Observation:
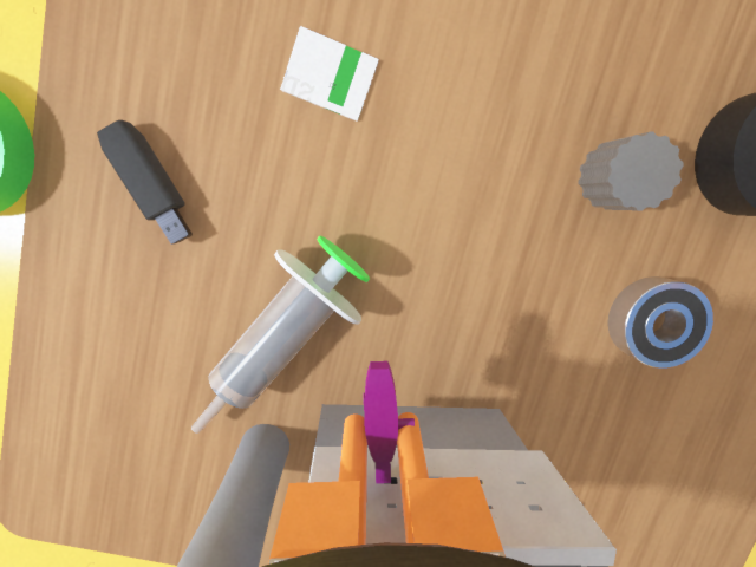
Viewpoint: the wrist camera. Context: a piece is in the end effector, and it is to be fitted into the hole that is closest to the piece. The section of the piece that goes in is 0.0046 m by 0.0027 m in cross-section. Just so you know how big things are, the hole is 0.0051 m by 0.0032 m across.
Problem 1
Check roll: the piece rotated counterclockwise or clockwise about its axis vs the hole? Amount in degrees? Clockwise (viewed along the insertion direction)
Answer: Can't tell exactly from this view: probably between 22 degrees clockwise and 7 degrees counterclockwise. I'd look again from closer, or from another side.

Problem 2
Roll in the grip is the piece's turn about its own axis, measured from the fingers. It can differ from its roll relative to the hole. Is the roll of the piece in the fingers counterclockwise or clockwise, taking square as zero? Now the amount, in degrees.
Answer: Hard to tell from this view: somewhere between 18 degrees clockwise and 11 degrees counterclockwise. I'd look again from closer, or from another side.

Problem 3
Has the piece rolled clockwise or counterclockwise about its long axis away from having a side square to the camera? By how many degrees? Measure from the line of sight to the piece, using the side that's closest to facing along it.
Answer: Hard to tell from this view: probably between 7 degrees clockwise and 22 degrees counterclockwise. A closer look or another angle would help.

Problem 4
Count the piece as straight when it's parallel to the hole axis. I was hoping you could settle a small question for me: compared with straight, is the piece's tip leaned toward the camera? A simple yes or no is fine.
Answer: No

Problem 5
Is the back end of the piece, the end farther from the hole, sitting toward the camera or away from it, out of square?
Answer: Toward the camera

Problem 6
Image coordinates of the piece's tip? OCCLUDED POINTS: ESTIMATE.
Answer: [383, 480]

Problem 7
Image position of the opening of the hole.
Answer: [389, 480]

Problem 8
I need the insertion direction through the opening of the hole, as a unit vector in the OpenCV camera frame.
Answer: [-0.05, 0.98, 0.20]

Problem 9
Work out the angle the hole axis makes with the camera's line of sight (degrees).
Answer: 54 degrees

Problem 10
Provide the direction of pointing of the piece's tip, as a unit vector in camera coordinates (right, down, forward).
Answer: [0.04, 0.96, 0.28]

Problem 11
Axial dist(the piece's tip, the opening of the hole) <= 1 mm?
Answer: yes

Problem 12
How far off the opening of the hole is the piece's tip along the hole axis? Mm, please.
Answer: 0.4 mm

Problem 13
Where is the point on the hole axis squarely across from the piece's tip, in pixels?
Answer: [389, 479]

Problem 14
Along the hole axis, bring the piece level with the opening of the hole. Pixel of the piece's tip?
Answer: [383, 481]

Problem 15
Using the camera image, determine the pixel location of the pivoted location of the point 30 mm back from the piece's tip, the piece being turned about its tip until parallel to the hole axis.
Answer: [388, 388]

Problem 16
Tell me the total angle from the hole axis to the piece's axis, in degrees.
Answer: 7 degrees
